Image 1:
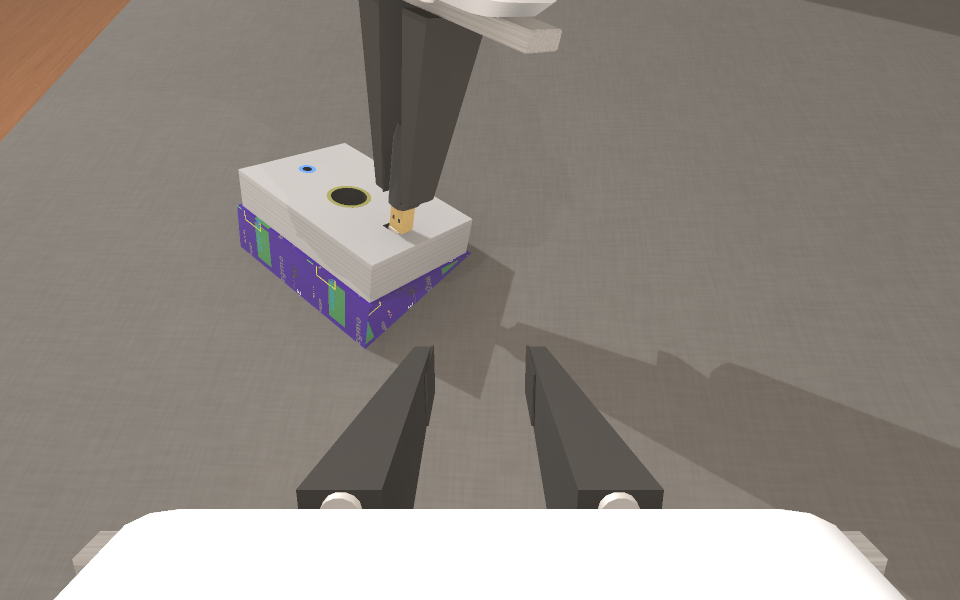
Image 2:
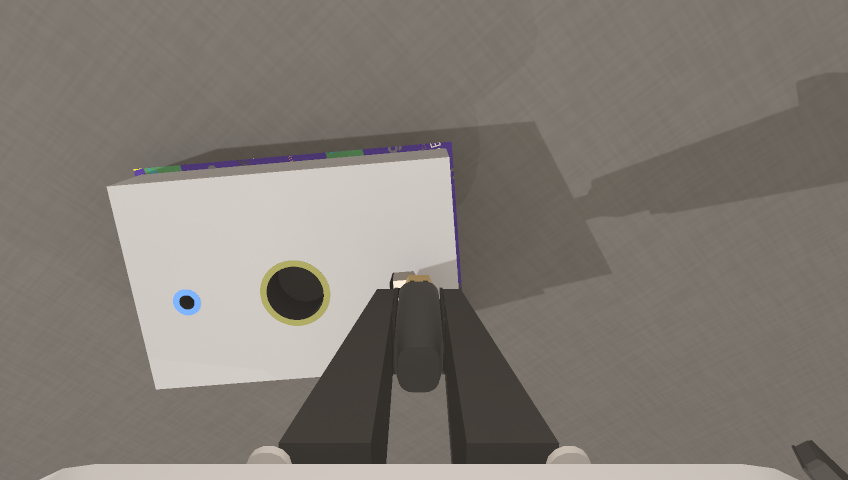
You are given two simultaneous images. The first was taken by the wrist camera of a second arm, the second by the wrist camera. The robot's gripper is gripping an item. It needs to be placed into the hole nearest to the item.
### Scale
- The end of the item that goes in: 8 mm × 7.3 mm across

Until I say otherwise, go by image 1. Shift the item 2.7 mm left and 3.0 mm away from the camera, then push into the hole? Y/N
No. Roll the item 5° counterclockwise, as seen from its tail end. Then make that move, and push it straight in.
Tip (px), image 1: (401,228)
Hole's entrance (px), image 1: (395,227)
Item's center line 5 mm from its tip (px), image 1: (402,218)
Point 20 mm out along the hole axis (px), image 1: (399,186)
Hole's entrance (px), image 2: (404,284)
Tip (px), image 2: (418,286)
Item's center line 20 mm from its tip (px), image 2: (418,316)
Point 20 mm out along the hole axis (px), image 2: (402,313)
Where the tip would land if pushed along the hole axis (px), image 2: (418,284)
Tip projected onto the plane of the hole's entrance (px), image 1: (401,231)

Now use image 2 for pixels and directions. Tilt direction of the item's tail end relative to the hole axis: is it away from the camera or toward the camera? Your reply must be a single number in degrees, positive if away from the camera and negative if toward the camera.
0
